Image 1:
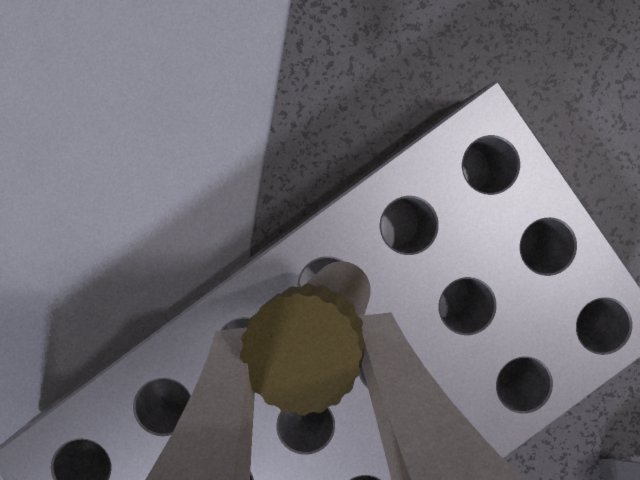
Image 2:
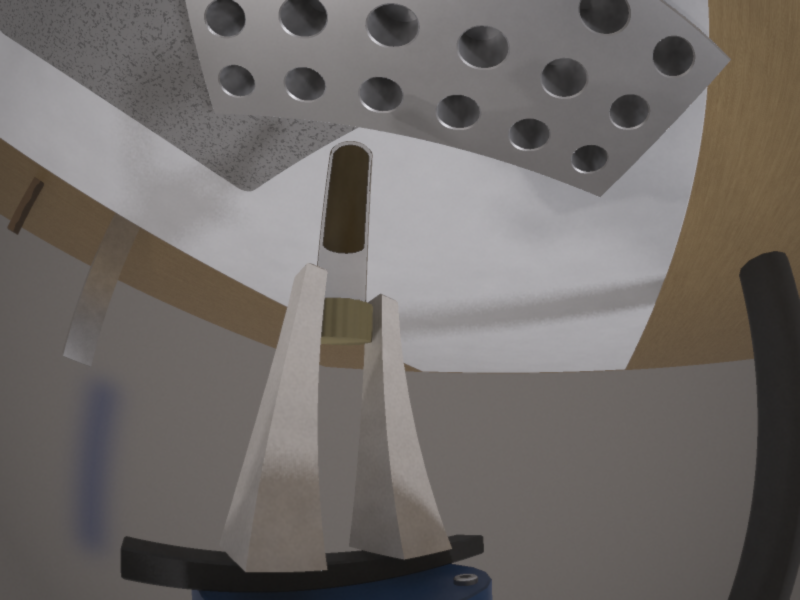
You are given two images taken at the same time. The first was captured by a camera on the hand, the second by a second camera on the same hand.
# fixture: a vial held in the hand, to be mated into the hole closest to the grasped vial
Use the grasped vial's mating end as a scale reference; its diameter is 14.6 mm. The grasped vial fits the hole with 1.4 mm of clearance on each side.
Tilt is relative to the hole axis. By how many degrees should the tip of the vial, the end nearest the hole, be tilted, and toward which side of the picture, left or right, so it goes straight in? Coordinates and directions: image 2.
10° to the right
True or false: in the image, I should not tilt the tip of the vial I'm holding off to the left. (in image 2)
True
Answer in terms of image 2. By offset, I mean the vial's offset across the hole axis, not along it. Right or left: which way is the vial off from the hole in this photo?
It's off to the left.
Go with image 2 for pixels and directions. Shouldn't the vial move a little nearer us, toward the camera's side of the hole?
Yes
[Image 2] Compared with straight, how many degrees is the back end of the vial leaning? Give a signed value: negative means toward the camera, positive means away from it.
+4°
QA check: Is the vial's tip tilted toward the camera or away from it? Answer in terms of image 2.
The tip is tilted 4° toward the camera.
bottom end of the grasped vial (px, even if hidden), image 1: [342, 289]
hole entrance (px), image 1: [327, 286]
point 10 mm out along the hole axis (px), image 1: [329, 290]
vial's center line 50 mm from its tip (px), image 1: [312, 335]
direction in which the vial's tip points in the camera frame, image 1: [0.14, -0.07, 0.99]
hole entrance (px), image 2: [380, 95]
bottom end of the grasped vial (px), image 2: [351, 153]
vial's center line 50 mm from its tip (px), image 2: [340, 296]
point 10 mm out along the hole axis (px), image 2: [376, 109]
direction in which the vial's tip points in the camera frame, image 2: [0.00, -0.97, 0.24]
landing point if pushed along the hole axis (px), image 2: [371, 97]
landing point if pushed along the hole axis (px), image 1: [332, 273]
